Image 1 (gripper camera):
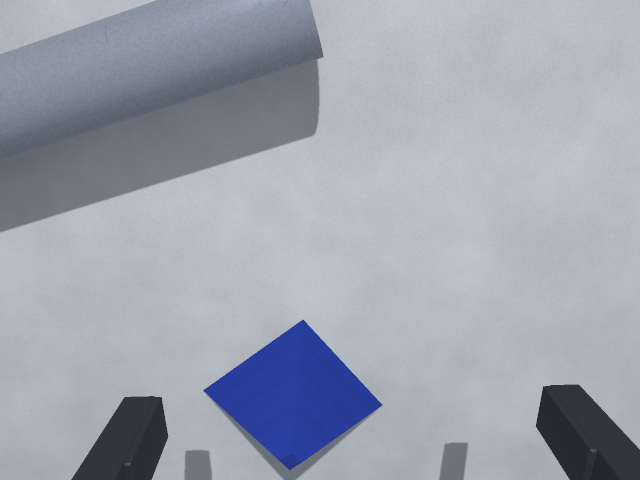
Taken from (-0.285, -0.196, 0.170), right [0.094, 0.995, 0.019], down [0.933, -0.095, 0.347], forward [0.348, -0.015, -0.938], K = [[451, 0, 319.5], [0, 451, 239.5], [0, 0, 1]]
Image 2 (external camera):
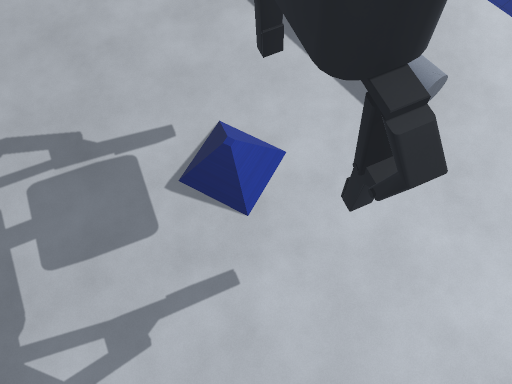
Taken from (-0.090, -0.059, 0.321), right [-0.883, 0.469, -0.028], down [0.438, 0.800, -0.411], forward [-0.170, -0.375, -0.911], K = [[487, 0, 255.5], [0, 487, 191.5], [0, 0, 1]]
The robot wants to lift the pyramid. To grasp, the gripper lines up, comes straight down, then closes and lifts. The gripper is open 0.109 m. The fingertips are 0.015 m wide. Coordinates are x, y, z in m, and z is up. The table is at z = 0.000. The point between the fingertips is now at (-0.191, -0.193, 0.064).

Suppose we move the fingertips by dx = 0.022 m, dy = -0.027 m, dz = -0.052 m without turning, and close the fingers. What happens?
It slips out of the fingers as they lift.
